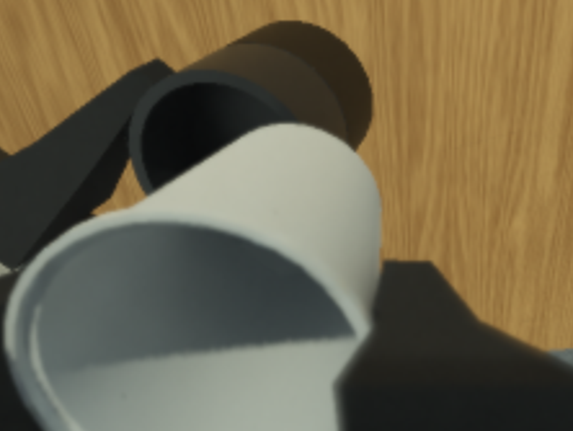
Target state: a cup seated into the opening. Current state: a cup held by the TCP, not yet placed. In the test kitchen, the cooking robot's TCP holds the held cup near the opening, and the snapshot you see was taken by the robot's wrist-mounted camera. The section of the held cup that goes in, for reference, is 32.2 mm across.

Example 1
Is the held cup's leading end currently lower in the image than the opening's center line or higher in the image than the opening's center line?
Lower
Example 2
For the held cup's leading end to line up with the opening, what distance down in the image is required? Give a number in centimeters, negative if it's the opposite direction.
-0.40
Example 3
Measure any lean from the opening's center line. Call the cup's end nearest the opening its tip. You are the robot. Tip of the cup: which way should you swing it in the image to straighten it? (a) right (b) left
a
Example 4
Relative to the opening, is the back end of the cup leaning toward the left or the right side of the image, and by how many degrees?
Toward the right side, 5 degrees
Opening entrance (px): [224, 167]
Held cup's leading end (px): [298, 205]
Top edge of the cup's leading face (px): [286, 124]
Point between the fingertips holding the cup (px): [253, 293]
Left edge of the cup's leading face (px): [215, 206]
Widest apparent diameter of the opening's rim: 181 px
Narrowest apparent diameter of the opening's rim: 143 px
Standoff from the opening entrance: 0.94 cm
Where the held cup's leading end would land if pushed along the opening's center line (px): [312, 187]
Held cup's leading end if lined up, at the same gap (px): [206, 184]
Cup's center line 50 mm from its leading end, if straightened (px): [188, 354]
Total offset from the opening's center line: 1.81 cm
